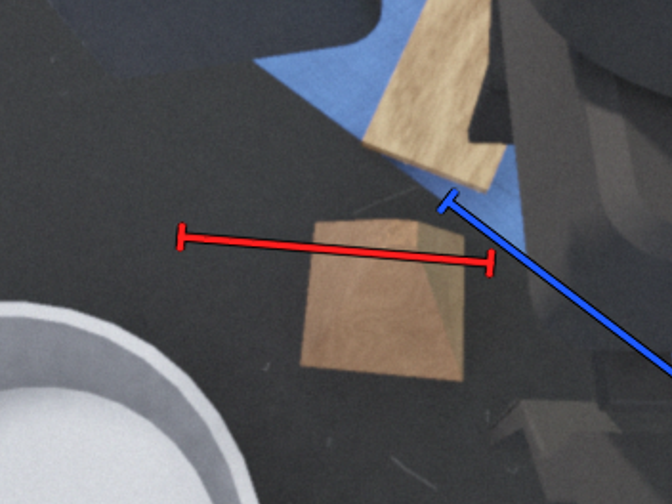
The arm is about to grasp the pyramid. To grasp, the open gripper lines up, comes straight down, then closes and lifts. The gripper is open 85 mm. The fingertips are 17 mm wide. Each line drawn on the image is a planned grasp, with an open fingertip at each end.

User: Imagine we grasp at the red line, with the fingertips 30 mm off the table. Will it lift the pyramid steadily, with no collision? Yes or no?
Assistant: Yes
